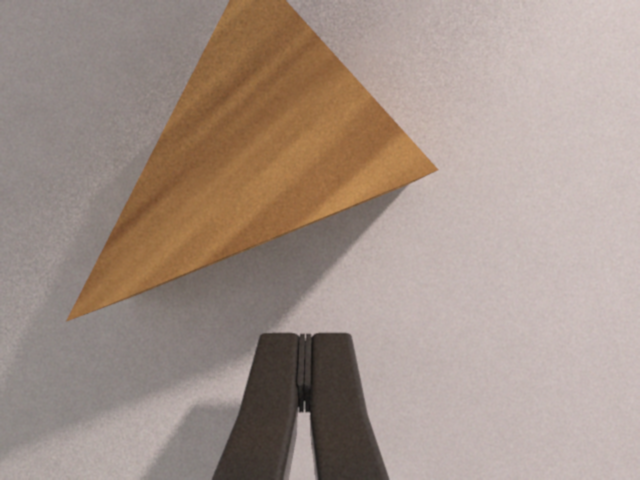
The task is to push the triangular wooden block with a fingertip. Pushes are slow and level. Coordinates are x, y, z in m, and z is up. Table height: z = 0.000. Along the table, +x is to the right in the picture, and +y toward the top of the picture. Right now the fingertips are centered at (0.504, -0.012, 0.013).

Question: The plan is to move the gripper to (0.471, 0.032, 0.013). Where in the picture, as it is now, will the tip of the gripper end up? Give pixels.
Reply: (170, 168)

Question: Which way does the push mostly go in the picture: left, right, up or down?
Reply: up

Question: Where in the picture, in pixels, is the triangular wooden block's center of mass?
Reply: (261, 162)

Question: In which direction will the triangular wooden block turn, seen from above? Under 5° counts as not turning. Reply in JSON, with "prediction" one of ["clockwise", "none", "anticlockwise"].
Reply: {"prediction": "clockwise"}

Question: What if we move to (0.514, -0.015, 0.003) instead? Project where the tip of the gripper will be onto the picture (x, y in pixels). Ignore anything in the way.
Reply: (342, 349)
